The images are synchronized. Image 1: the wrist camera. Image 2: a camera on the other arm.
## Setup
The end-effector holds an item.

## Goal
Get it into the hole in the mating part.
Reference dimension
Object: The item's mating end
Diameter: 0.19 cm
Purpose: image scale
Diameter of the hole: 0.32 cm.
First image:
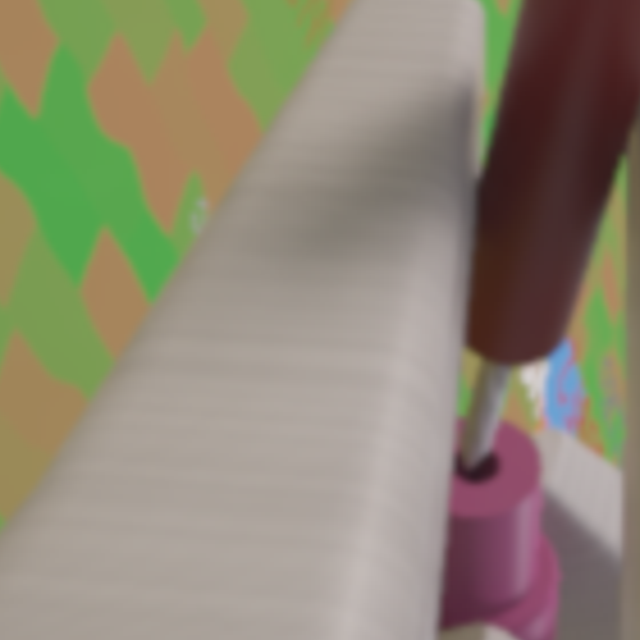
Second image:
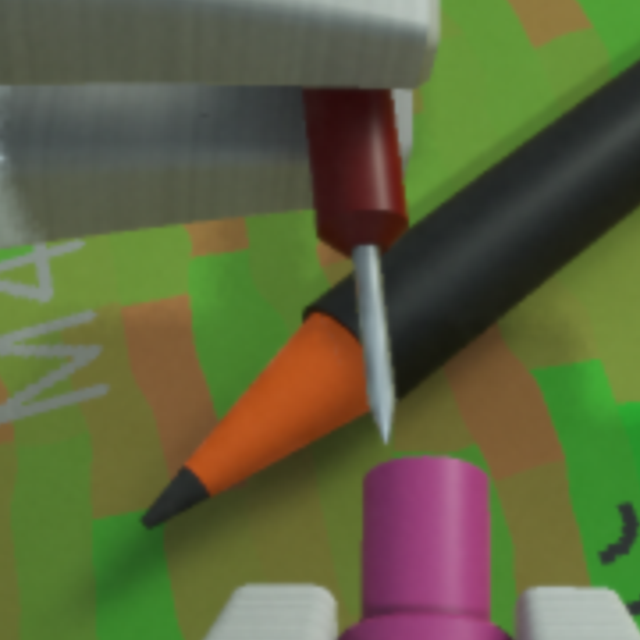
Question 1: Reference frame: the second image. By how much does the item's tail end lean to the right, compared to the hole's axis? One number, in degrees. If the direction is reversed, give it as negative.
-7

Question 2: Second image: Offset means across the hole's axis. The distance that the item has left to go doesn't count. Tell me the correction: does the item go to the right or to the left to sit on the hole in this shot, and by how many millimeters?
To the right, 2.7 millimeters

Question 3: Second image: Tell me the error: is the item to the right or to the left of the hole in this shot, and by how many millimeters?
To the left, 2.7 millimeters

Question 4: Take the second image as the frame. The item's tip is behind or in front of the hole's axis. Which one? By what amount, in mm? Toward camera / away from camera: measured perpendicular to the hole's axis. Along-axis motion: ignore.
0.0 mm

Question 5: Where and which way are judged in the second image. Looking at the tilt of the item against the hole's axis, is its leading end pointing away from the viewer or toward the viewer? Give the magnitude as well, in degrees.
9° away
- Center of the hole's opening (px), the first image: (475, 464)
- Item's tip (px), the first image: (467, 467)
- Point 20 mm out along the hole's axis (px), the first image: (480, 232)
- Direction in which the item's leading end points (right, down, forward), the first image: [-0.16, 0.69, 0.71]
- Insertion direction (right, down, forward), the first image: [-0.03, 0.80, 0.60]
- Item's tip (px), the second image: (386, 442)
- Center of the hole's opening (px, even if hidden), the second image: (426, 482)
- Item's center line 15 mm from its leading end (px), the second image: (363, 240)
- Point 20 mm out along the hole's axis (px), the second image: (427, 232)
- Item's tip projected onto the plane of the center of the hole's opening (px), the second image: (385, 481)
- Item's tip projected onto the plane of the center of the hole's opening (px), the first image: (467, 497)

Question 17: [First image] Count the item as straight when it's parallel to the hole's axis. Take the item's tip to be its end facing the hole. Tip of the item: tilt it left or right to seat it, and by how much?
Right by 8°
